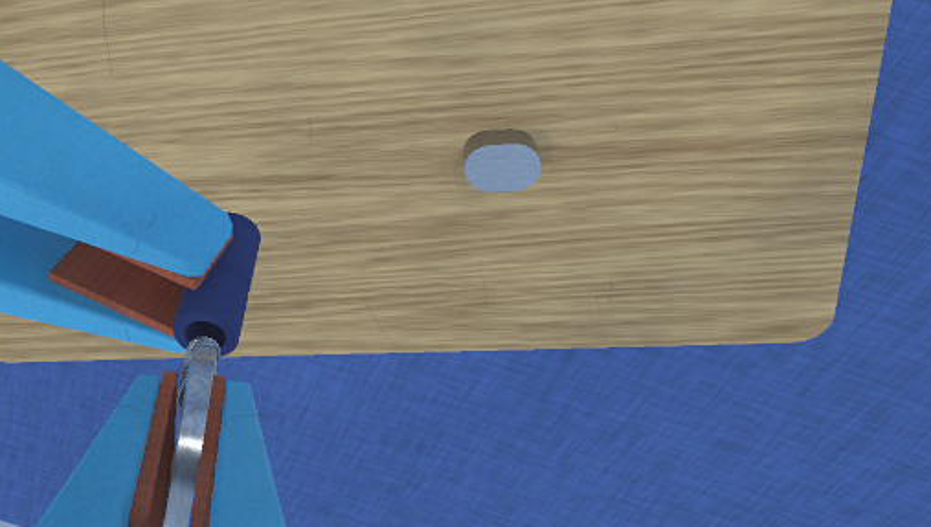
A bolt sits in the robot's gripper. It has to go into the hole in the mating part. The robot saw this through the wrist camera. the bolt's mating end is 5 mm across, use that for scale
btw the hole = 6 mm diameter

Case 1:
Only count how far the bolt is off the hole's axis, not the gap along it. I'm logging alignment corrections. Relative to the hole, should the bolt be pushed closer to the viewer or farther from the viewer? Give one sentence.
It should be pushed closer to the viewer.
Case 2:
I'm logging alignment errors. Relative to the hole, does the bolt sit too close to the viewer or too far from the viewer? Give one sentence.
It sits too far from the viewer.
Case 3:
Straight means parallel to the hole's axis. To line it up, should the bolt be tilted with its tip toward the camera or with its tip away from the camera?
Tilt it 18° with its tip toward the camera.
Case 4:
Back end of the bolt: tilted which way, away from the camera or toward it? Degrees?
Toward the camera, 18°
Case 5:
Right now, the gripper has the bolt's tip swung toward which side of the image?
Left
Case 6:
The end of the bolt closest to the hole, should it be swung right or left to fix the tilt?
It should be swung right.
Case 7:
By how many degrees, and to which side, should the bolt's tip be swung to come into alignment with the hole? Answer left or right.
3 degrees, right
